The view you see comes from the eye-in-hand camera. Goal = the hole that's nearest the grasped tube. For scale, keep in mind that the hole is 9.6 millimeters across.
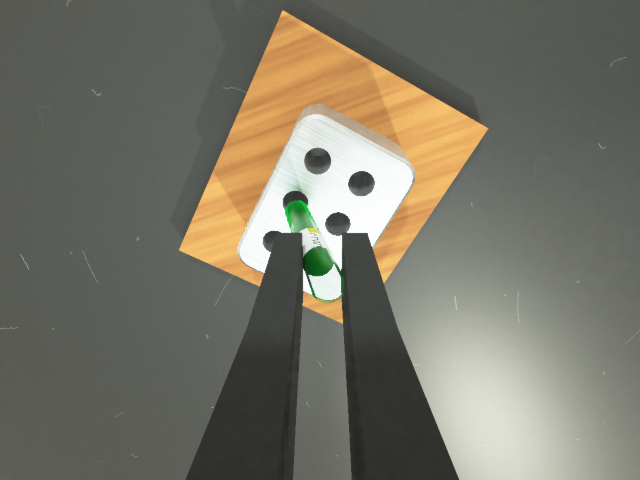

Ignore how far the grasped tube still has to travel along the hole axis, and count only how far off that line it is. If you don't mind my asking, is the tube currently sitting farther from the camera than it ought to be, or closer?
farther
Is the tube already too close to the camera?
No
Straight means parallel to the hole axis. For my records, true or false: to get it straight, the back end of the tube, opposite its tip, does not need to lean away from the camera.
False
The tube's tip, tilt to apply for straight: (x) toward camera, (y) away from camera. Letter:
x
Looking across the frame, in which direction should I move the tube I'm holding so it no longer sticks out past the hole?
To the left.
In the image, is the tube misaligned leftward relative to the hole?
No
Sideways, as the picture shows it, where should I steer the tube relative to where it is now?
Further left
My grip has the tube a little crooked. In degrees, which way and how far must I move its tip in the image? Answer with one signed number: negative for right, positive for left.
-11°
